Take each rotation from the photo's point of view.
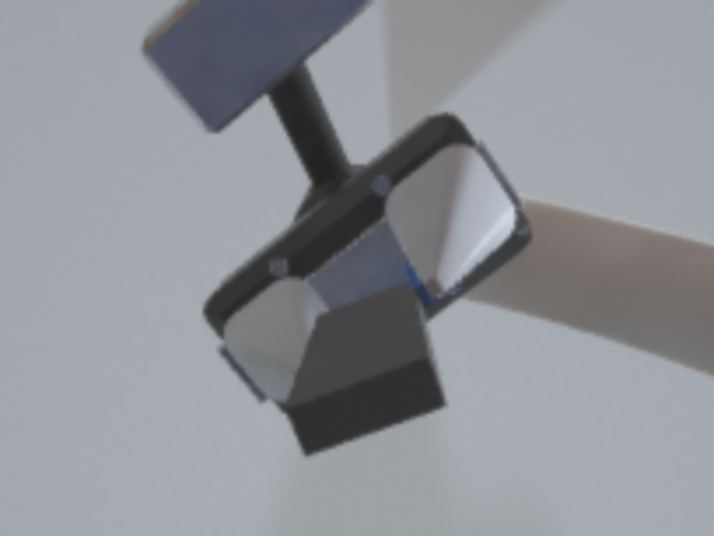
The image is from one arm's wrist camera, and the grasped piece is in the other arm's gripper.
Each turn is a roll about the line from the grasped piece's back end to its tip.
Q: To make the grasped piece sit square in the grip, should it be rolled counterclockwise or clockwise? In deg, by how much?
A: 17° counterclockwise
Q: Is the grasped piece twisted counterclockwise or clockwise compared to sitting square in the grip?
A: clockwise
